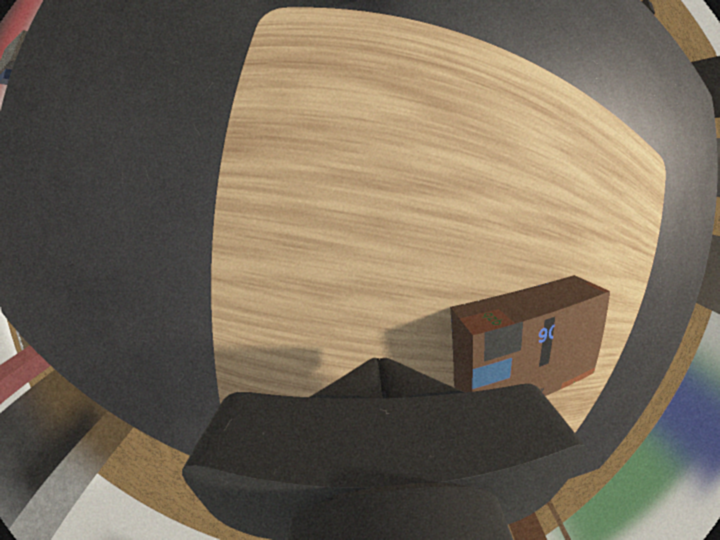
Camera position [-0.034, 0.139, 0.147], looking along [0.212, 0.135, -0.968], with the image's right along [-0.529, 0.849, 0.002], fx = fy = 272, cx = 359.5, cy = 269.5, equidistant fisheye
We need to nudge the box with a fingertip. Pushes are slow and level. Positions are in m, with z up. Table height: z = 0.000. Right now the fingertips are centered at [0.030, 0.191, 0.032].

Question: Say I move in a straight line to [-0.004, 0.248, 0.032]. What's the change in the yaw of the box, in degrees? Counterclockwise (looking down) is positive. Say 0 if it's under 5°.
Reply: 0
